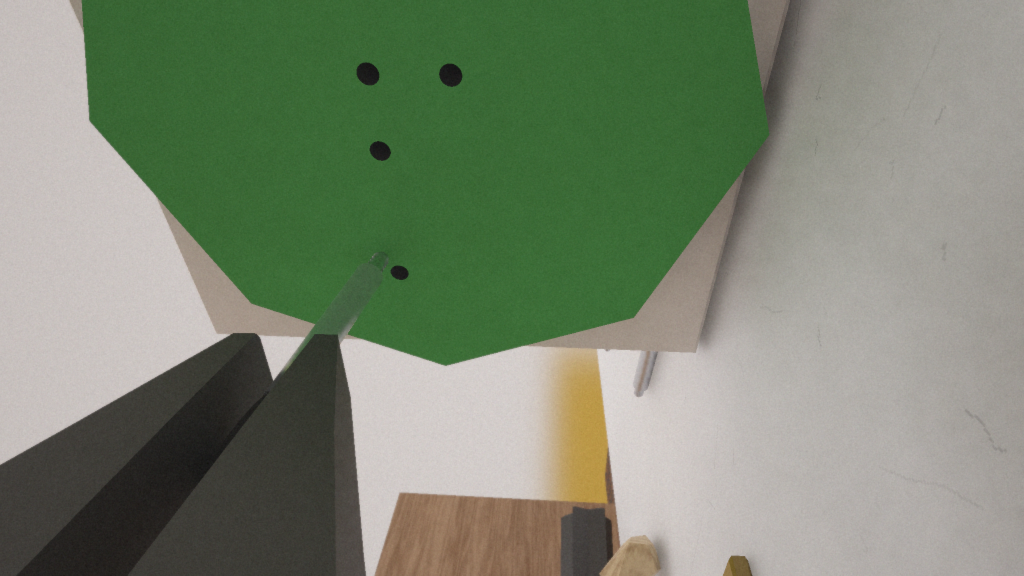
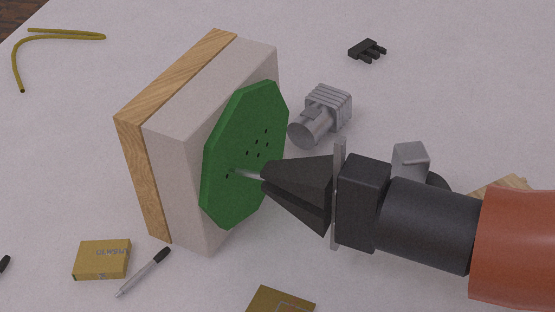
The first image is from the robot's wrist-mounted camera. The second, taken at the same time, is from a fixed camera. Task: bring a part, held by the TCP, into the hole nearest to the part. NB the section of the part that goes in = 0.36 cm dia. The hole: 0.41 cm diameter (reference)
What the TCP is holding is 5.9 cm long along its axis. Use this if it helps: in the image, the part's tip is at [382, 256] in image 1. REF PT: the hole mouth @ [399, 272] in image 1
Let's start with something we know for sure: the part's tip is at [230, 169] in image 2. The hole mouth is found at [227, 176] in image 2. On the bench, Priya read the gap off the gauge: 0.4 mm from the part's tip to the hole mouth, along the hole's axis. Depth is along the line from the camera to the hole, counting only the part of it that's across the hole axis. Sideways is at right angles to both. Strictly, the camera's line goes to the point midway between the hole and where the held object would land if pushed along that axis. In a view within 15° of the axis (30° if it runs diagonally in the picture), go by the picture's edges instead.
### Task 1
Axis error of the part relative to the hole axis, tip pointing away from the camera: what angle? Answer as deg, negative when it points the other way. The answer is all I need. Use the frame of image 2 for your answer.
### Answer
8

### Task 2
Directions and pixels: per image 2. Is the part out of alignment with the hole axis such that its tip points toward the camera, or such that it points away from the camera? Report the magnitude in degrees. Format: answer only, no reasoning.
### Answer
Away, 8 deg

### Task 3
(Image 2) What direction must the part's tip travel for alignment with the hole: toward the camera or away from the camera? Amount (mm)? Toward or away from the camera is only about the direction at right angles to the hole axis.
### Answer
Toward, 0.5 mm

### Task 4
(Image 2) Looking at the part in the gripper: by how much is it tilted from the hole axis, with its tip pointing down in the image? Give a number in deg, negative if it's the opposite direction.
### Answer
6
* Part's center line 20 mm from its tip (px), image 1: [340, 316]
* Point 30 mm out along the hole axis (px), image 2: [260, 188]
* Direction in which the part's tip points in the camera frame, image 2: [-0.84, -0.16, 0.52]
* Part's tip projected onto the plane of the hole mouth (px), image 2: [229, 169]
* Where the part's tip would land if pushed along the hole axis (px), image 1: [383, 255]

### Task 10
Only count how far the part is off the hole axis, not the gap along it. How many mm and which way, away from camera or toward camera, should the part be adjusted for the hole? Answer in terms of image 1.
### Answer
3.0 mm away from the camera.
